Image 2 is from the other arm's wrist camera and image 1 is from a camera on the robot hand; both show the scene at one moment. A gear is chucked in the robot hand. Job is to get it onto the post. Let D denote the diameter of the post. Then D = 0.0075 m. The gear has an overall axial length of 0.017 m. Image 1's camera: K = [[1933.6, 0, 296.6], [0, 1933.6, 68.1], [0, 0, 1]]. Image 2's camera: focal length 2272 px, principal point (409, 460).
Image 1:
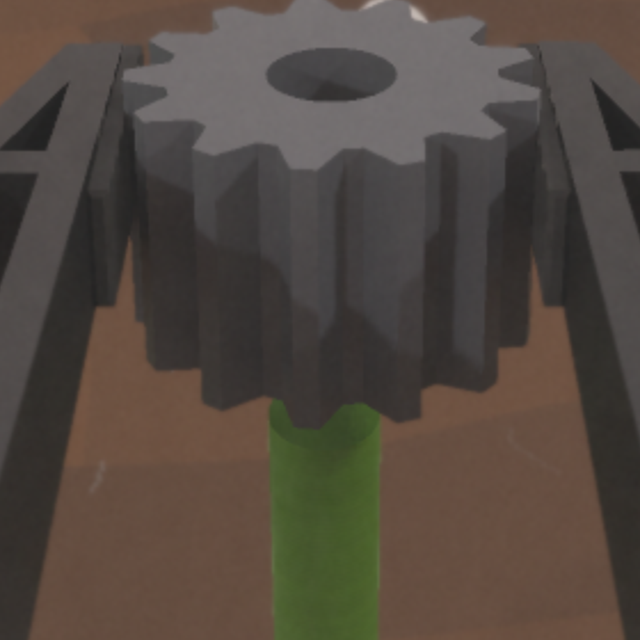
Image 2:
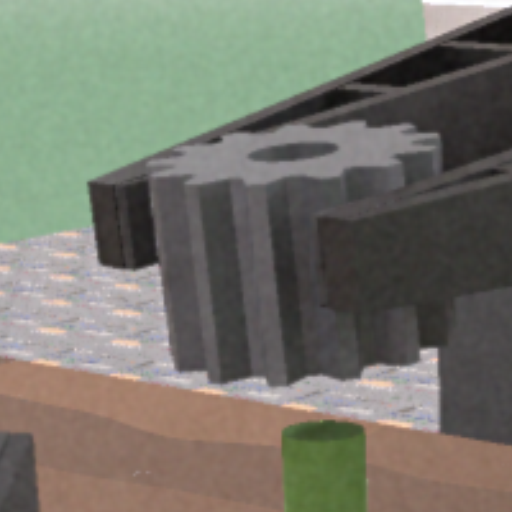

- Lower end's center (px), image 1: (332, 315)
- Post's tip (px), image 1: (324, 412)
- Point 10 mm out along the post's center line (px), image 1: (323, 290)
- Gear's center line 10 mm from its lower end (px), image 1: (331, 177)
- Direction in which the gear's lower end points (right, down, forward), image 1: [0.01, 0.91, 0.41]
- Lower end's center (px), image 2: (313, 343)
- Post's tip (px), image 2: (323, 430)
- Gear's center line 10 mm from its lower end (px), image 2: (302, 232)
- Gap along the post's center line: 7.9 mm
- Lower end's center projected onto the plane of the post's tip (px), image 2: (316, 430)
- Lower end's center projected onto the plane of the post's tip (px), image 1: (333, 410)

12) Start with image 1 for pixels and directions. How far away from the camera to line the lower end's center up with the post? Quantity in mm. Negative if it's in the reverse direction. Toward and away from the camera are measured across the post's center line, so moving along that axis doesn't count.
-0.2

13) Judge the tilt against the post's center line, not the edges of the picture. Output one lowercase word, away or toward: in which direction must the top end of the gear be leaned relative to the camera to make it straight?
toward

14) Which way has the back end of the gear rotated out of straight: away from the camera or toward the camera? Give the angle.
Away from the camera, 5°

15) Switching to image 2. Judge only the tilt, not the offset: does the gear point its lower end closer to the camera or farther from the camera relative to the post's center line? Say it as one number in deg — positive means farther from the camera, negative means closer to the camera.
3

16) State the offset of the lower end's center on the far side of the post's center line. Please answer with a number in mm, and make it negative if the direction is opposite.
0.3
